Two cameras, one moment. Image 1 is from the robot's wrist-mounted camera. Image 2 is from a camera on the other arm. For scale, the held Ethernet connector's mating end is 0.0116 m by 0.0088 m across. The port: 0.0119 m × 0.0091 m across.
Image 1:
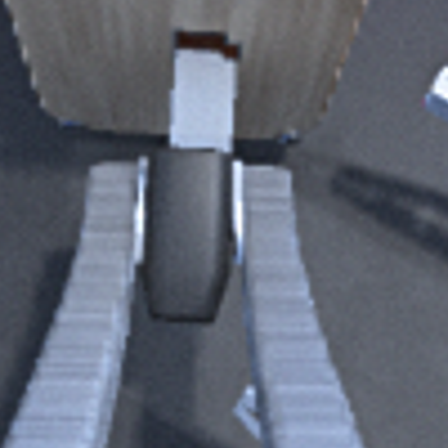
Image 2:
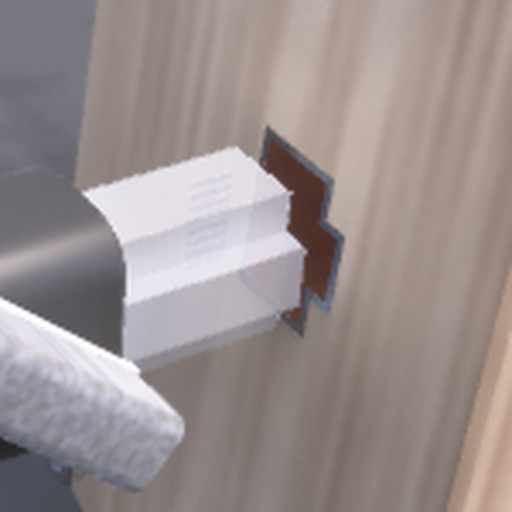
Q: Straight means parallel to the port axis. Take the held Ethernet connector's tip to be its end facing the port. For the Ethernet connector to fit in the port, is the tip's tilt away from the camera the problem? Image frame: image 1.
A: No

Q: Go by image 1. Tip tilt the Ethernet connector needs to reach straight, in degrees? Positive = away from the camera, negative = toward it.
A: +5°

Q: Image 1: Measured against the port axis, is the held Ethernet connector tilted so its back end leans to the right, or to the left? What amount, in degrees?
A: 0 degrees

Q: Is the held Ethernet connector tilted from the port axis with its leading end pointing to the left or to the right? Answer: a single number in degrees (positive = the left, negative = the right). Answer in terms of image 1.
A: 0

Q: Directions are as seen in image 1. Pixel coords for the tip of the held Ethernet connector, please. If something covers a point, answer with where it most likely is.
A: [198, 62]

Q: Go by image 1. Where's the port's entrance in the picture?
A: [200, 48]

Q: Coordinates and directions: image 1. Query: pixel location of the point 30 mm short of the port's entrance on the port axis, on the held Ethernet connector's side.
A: [188, 243]

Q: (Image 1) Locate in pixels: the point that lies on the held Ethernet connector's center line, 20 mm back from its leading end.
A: [190, 193]

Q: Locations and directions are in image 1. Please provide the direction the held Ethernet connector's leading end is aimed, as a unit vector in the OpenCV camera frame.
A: [0.06, -0.98, 0.19]

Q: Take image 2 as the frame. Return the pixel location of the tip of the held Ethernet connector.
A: [259, 236]

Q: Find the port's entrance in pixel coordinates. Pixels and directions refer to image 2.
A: [284, 231]

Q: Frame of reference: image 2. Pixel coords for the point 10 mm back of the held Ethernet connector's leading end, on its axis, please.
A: [140, 274]

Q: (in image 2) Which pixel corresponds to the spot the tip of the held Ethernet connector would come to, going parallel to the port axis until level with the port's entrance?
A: [283, 230]

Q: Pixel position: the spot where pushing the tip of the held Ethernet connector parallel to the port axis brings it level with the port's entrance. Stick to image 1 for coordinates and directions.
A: [199, 48]
